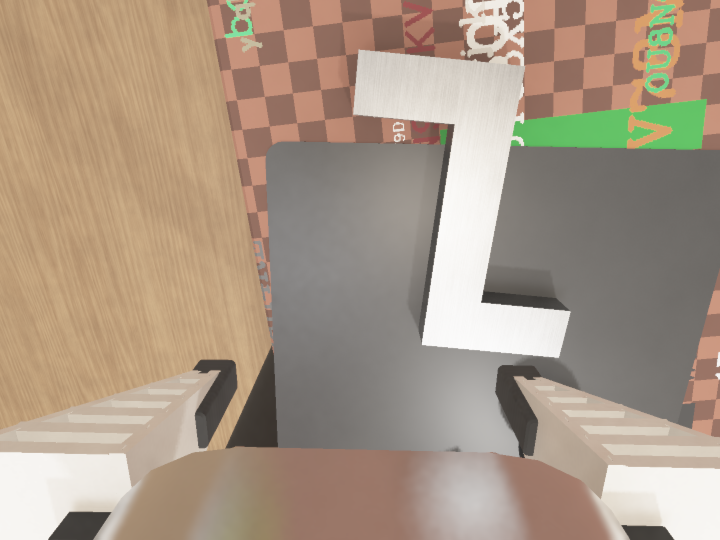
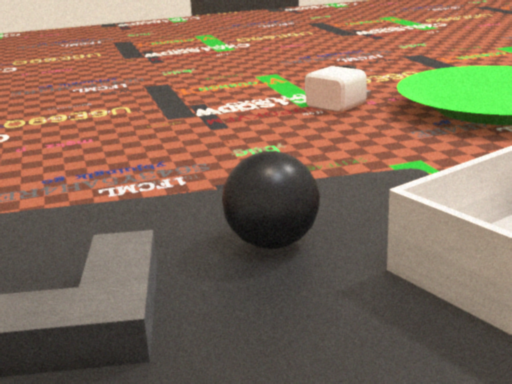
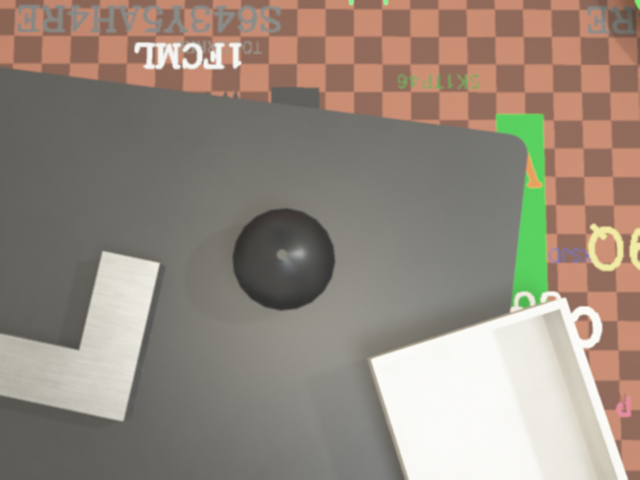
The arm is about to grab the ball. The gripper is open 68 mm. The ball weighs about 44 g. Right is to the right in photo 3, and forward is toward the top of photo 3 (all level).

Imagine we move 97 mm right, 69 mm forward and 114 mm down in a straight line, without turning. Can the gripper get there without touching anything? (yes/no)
yes
